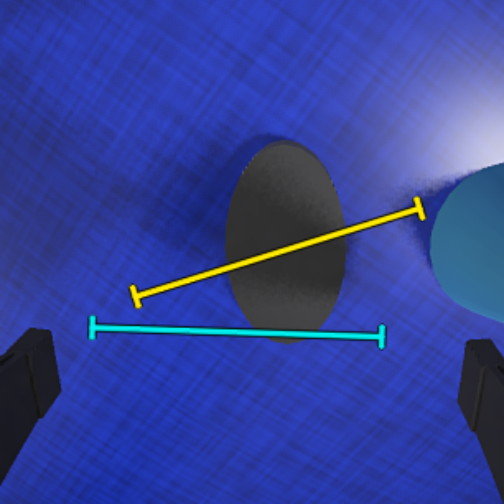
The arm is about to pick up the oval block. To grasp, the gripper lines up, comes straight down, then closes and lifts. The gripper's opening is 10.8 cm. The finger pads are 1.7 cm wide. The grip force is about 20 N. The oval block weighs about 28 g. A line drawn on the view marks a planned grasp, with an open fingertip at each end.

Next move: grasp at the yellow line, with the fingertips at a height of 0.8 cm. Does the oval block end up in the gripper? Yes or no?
Yes
